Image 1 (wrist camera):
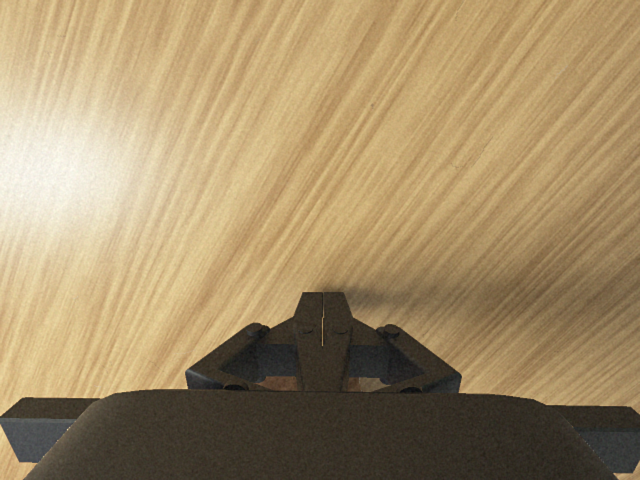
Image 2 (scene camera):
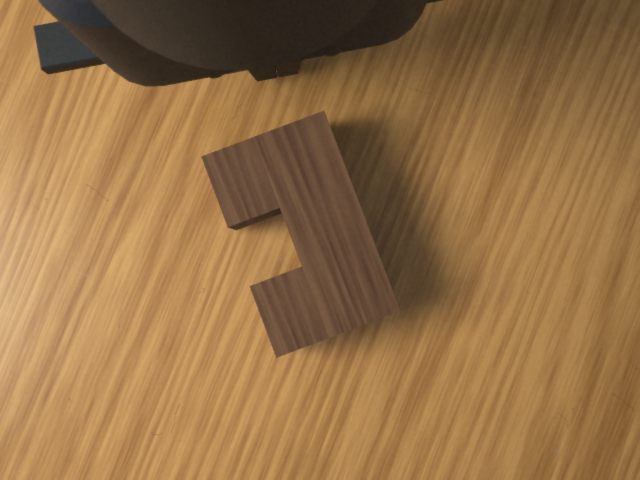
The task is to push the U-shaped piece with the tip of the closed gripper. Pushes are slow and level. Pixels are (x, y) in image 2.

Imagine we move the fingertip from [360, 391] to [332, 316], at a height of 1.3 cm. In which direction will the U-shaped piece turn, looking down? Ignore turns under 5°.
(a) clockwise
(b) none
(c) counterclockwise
b
